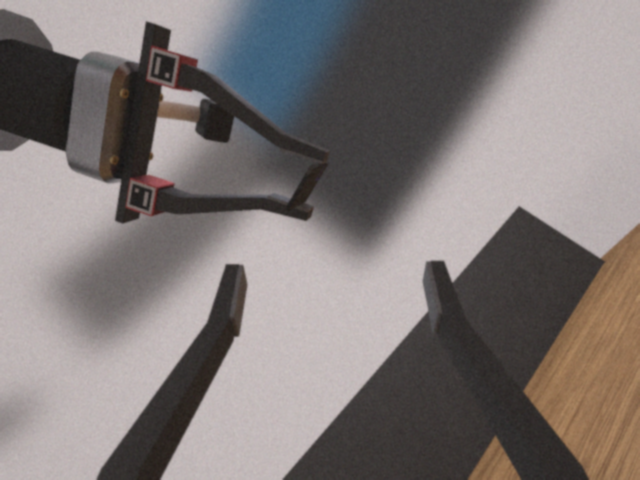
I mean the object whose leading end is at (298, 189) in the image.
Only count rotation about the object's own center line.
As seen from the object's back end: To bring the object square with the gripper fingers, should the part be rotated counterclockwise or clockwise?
clockwise

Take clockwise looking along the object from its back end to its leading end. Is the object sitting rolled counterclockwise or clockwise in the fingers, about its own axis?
counterclockwise
